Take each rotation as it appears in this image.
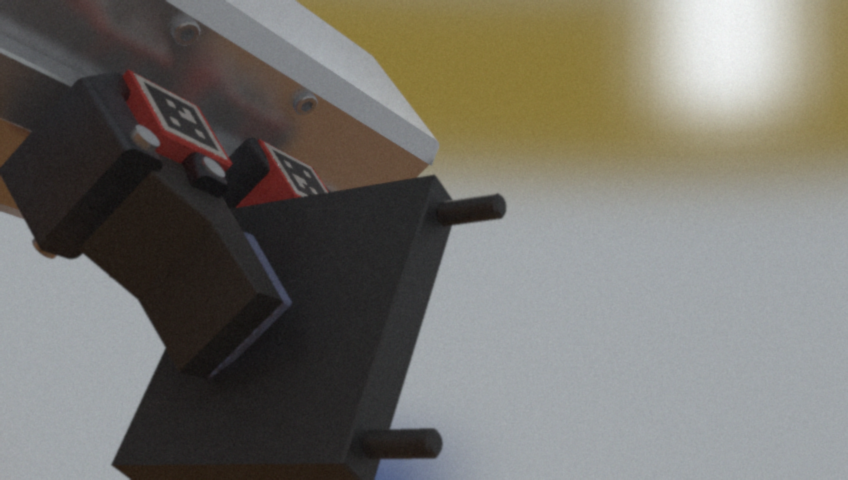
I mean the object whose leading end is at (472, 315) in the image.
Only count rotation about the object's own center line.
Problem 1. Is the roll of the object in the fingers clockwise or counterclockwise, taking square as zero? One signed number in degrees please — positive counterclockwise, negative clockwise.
-23

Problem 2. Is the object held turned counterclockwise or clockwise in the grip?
clockwise
